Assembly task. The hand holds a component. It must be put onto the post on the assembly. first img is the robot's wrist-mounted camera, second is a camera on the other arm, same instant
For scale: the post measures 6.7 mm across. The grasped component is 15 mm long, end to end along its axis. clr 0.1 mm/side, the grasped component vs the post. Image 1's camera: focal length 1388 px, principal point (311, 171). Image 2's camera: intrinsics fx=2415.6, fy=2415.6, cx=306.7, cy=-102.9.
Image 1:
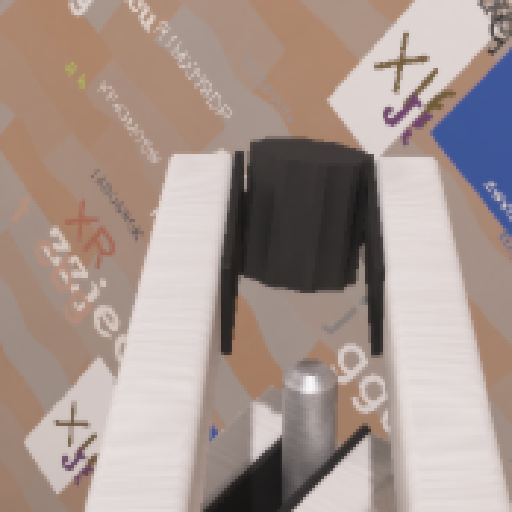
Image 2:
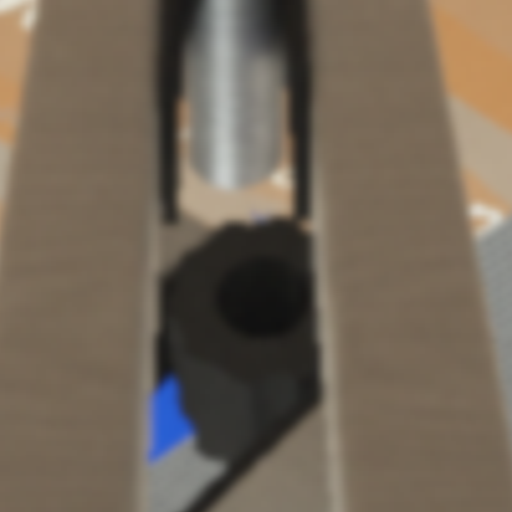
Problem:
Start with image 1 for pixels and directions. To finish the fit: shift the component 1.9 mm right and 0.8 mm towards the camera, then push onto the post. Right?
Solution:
No. Tilt the component's rear end 6.1° left and 10.4° towards the camera, pivoting on its leading end. Then make that move, and push it straight on.
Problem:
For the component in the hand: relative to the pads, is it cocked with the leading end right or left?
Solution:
left
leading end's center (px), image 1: (296, 273)
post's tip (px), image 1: (310, 367)
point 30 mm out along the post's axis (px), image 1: (314, 136)
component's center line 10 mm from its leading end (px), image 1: (306, 192)
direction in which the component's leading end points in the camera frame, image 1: [-0.12, 0.97, 0.21]
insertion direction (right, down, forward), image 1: [-0.02, 0.92, 0.39]
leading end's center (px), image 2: (263, 297)
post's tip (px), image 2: (235, 170)
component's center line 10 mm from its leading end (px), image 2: (268, 365)
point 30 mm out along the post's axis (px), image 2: (239, 448)
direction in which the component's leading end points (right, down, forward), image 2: [-0.02, -0.65, -0.76]
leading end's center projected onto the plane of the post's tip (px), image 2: (263, 176)
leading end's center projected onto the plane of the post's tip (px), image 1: (295, 363)
